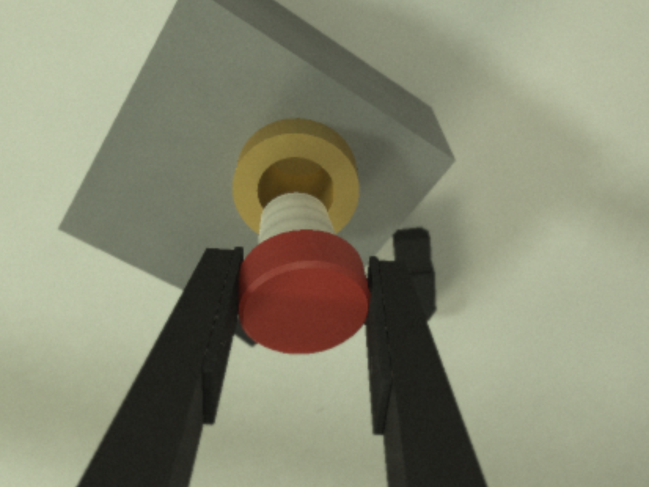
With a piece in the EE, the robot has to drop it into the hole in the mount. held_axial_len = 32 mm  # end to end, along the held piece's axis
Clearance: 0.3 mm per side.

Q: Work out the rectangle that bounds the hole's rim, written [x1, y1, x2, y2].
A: [257, 157, 334, 225]
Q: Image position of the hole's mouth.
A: [296, 192]
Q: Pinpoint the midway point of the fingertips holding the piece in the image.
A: [305, 275]
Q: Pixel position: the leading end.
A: [294, 220]
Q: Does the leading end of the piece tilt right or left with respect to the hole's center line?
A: Left
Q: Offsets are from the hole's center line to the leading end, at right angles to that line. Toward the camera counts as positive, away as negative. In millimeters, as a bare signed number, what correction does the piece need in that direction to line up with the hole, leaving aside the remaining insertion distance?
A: 1.1
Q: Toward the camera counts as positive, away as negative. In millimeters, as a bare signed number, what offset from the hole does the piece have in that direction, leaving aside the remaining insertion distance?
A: -1.1
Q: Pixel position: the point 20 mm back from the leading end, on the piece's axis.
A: [301, 274]
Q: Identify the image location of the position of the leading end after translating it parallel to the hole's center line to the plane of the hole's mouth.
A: [296, 196]
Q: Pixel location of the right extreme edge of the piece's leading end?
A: [327, 219]
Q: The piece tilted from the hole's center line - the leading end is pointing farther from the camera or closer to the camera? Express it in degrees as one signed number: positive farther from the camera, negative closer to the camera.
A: -7.3
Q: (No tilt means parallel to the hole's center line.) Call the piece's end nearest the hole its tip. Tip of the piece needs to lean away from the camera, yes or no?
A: Yes
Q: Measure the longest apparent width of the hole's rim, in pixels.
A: 77
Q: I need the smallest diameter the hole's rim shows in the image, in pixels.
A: 68
